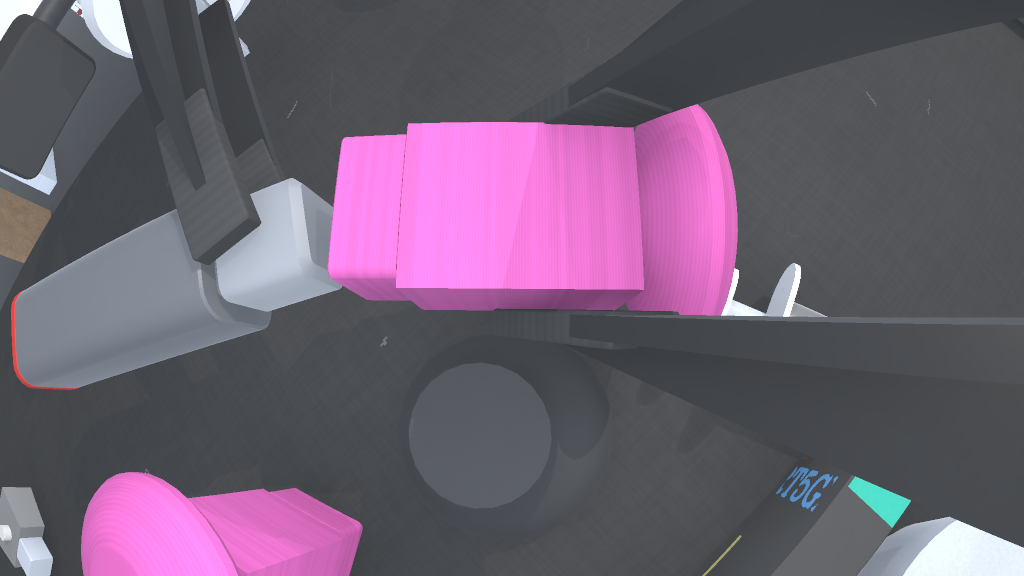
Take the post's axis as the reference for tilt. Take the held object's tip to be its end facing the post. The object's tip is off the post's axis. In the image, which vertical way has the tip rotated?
Up
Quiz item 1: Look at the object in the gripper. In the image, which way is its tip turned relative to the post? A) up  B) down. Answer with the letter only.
A
